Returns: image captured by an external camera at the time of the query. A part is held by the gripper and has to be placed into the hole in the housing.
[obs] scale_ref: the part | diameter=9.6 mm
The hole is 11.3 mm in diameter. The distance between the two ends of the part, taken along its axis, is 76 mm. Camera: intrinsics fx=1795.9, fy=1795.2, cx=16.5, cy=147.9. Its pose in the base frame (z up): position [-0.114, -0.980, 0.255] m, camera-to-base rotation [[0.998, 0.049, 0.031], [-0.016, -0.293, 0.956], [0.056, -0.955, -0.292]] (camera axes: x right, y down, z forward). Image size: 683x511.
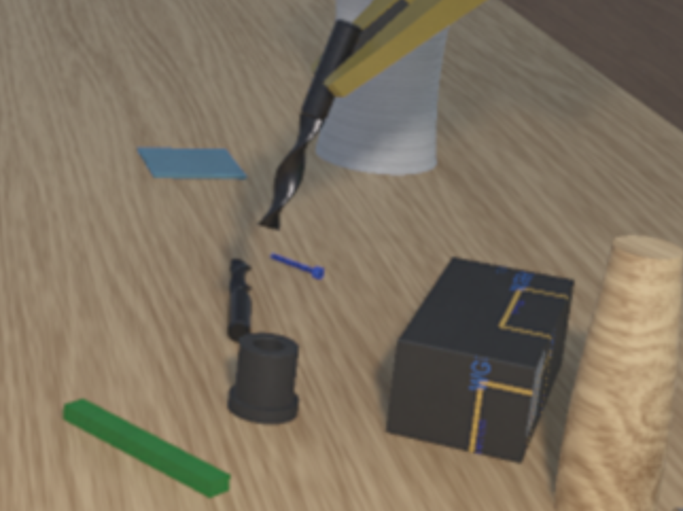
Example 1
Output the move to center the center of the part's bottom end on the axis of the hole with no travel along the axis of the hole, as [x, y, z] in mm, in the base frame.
[3.6, -4.6, 0.0]
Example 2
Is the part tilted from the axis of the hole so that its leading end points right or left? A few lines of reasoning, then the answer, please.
Leading end at (268, 227)
50 mm back along its center line: (322, 93)
If it were straight, that would be at (282, 87)
The difference has a component of 39.6 px right
At about 3.0 px/mm, that's 39.6 / 3.0 = 13.2 mm
Its back end leans asin(13.2 / 50) = 15° that way, so its leading end points left
Answer: Left
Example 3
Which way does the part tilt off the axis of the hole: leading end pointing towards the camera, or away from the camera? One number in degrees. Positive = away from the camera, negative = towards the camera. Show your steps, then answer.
If it were straight, the part would be seen about 71° from end-on
It's seen about 77° from end-on
Its back end leans 77 - 71 = 6° away from the camera, so its leading end points towards the camera
Answer: -6
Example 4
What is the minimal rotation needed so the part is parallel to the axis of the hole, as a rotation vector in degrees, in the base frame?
[3, -16, 0]
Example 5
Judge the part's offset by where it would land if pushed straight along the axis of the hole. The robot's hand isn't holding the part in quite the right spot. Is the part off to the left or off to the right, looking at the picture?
It's off to the left.
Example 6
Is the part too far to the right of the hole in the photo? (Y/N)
N
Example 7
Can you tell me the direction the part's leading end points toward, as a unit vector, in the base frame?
[-0.28, -0.05, -0.96]
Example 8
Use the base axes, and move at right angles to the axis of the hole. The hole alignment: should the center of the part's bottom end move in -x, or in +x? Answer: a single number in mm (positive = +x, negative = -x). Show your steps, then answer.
Move right ≈ 4.4 mm, along [0.98, -0.18, 0.00]
Move away from the camera ≈ -3.9 mm, along [0.18, 0.98, 0.00]
x: 4.4 × 0.98 + -3.9 × 0.18 = 3.6 mm
Answer: 3.6
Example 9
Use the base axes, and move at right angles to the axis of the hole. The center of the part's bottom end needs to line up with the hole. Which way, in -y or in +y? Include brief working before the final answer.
Move right ≈ 4.4 mm, along [0.98, -0.18, 0.00]
Move away from the camera ≈ -3.9 mm, along [0.18, 0.98, 0.00]
y: 4.4 × -0.18 + -3.9 × 0.98 = -4.6 mm
Answer: -y
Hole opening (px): (269, 343)
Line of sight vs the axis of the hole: 68°
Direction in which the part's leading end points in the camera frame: [-0.33, 0.92, 0.23]
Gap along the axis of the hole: 41.3 mm
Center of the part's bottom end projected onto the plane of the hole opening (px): (257, 337)
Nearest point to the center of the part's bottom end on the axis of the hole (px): (281, 232)
